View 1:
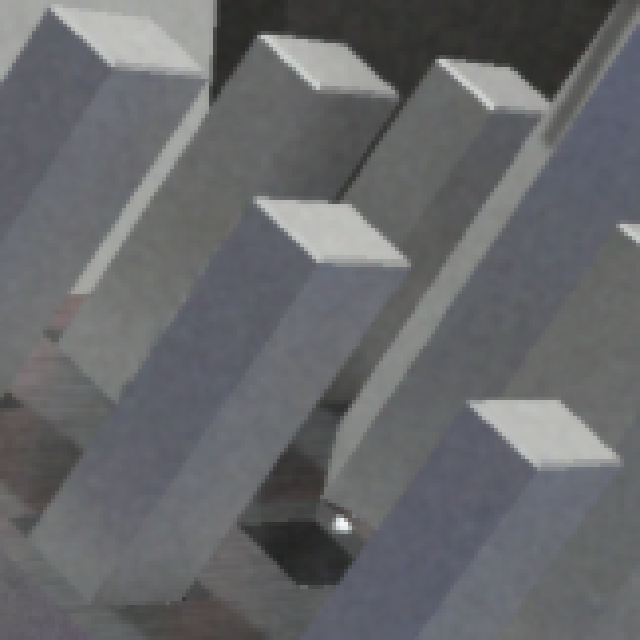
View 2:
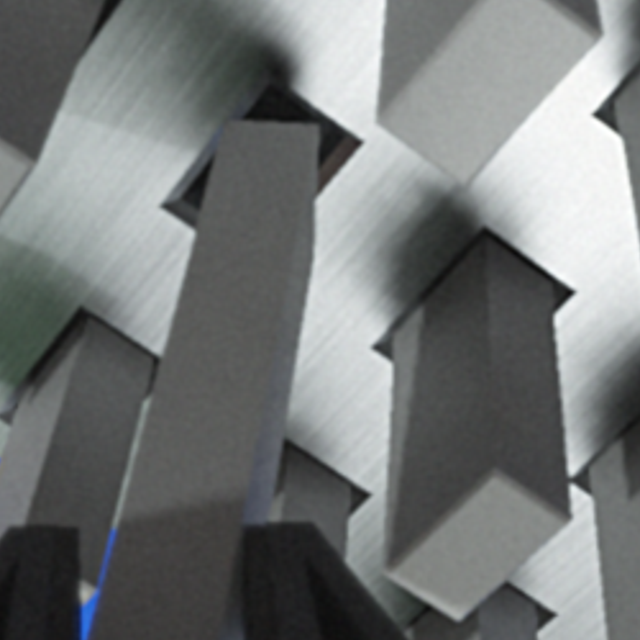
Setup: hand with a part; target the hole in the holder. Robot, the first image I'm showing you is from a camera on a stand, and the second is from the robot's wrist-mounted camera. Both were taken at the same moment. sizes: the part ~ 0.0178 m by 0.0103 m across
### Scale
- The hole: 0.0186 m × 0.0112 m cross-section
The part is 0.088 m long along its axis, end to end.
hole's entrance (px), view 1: (310,542)
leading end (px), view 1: (366,485)
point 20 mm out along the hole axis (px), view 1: (403,410)
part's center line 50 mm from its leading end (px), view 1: (591,151)
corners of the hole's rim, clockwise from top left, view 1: (235,514), (321,508), (384,569), (299,577)
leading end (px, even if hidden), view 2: (271,188)
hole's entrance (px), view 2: (259,174)
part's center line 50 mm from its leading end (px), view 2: (206,486)
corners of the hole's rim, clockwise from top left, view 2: (268,89), (345,143), (252,254), (177,204)
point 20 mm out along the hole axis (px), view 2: (244,258)
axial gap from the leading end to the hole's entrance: 8.7 mm
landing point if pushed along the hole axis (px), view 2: (277,153)
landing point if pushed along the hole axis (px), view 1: (327,541)
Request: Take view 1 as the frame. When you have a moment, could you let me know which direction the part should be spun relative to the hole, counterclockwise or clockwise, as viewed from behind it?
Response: Clockwise
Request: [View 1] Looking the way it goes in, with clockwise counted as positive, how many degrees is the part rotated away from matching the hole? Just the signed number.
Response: -35
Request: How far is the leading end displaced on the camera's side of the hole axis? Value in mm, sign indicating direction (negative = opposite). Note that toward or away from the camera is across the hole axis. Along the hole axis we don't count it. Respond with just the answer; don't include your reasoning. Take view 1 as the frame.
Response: -3.1
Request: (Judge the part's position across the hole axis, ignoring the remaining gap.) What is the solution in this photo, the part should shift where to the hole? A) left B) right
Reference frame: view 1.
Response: A
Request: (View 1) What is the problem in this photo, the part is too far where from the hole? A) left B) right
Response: B
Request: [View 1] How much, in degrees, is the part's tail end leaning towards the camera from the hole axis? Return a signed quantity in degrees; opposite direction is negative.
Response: +6
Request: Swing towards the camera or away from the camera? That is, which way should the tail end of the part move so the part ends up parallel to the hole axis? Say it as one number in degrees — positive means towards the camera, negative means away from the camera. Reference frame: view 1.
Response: -6
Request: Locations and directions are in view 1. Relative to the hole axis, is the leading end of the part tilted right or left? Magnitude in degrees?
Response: right, 1°
